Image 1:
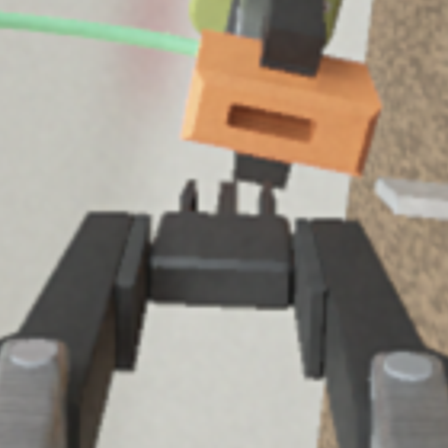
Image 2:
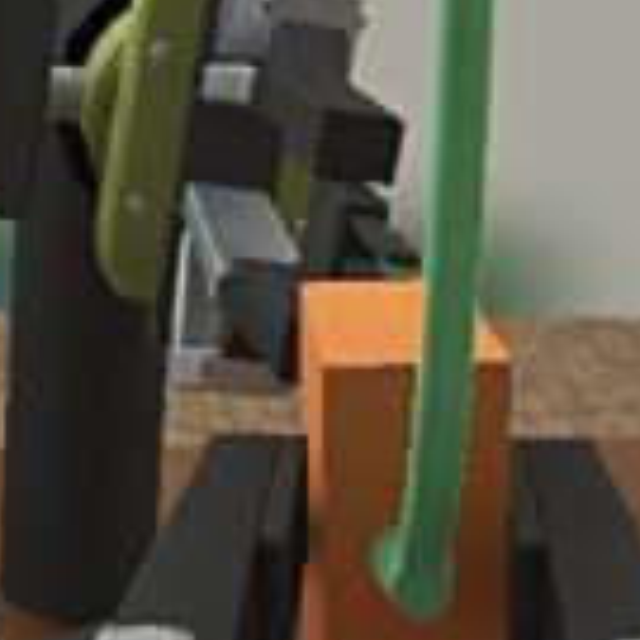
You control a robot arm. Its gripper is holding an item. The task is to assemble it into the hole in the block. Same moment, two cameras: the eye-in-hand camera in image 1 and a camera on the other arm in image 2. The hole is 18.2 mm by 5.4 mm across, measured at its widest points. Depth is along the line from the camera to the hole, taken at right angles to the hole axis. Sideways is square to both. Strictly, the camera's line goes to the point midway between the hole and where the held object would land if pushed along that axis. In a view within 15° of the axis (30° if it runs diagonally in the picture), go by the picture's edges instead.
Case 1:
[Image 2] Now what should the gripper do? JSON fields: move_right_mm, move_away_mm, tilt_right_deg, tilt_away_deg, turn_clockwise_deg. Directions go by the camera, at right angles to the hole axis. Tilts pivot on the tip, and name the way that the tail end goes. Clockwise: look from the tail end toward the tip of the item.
{"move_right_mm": -7.7, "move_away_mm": 4.5, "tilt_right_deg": 6, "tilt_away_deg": 5, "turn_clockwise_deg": 11}
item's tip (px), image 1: (229, 191)
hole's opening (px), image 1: (271, 123)
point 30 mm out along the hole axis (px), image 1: (274, 185)
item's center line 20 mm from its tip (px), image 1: (225, 228)
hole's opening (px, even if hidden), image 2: (371, 434)
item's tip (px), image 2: (394, 313)
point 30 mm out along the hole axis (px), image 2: (346, 356)
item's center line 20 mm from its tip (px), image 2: (358, 272)
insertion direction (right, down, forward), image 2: [0.06, 0.16, -0.99]
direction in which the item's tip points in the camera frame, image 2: [0.19, 0.19, -0.96]
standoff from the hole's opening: 0.0243 m
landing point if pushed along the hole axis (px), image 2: (422, 370)
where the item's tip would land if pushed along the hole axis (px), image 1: (232, 140)
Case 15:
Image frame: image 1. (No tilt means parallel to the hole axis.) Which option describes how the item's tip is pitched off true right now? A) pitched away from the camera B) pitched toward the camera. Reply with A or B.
A
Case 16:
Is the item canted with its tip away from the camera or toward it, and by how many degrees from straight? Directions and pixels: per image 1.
Tip away from the camera, 8°
